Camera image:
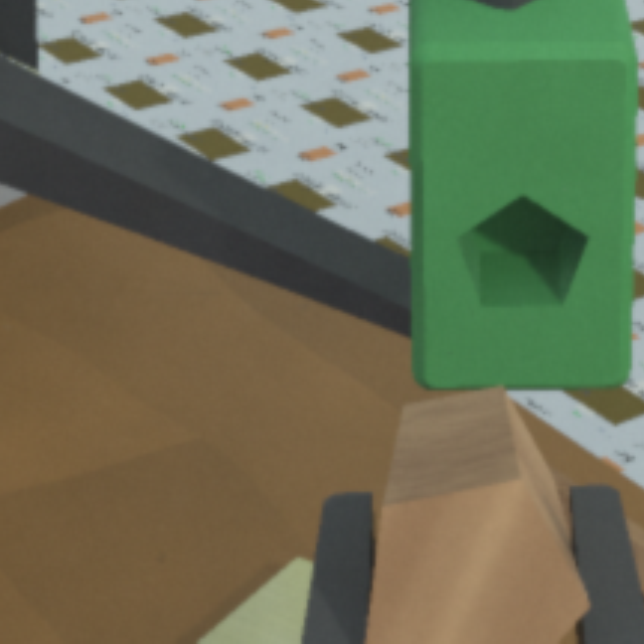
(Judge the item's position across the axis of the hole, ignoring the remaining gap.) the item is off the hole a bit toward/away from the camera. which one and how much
toward, 9 mm
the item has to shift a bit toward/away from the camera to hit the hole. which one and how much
away, 9 mm
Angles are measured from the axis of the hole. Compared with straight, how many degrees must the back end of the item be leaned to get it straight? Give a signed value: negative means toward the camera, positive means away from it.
+26°
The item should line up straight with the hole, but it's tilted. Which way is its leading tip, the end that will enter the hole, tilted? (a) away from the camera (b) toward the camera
a
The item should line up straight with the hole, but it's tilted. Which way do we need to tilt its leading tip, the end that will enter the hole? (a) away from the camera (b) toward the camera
b
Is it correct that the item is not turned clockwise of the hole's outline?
No
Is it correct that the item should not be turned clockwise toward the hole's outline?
Yes
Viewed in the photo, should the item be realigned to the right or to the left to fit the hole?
Right
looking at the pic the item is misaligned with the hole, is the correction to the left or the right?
to the right
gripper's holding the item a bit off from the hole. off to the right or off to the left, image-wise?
to the left
